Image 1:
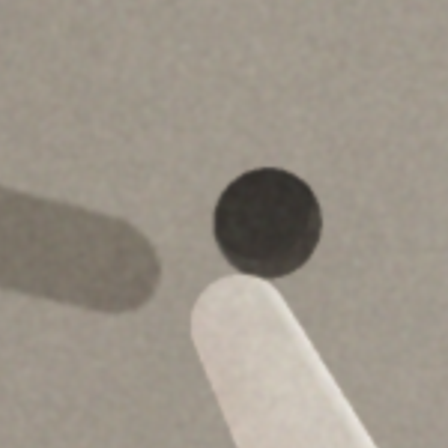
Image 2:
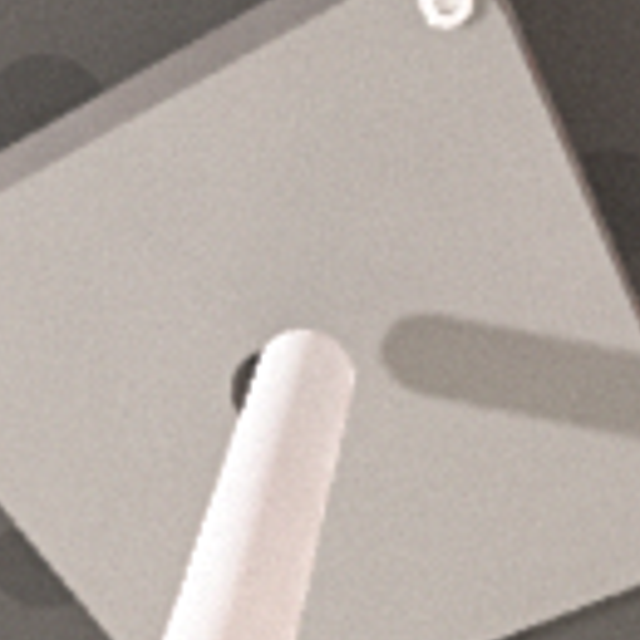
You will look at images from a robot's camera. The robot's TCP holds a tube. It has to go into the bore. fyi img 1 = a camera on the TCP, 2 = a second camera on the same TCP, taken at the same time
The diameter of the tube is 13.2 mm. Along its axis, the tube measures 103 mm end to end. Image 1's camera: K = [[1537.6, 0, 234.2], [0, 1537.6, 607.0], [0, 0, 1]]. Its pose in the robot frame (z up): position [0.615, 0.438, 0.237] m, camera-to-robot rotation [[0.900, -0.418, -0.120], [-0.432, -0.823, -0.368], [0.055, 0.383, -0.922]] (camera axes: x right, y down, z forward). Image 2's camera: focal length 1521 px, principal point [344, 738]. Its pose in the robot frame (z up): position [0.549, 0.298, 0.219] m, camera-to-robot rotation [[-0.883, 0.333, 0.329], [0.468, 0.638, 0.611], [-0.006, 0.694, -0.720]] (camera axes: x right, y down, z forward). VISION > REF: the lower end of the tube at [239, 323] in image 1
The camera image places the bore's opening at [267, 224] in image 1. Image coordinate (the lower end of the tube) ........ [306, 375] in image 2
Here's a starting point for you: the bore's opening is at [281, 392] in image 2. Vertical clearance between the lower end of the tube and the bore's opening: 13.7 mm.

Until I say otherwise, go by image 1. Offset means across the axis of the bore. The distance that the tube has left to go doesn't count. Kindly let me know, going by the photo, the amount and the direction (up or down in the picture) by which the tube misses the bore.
Down, 11.0 mm
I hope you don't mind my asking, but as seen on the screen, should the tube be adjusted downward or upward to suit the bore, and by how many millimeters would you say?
Upward, 11.0 mm
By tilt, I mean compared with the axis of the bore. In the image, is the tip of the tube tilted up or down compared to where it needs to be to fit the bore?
up
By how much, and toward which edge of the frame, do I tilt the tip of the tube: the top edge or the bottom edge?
5° toward the bottom edge
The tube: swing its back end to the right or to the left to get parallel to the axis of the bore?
left
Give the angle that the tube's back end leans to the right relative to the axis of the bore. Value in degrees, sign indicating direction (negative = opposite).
6
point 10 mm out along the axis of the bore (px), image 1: [273, 235]
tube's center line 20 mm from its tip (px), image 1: [264, 371]
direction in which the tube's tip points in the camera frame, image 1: [-0.15, -0.46, 0.88]
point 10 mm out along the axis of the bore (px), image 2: [278, 429]
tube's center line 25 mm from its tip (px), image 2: [281, 462]
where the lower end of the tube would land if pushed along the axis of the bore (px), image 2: [308, 325]
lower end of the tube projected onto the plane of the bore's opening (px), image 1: [233, 302]
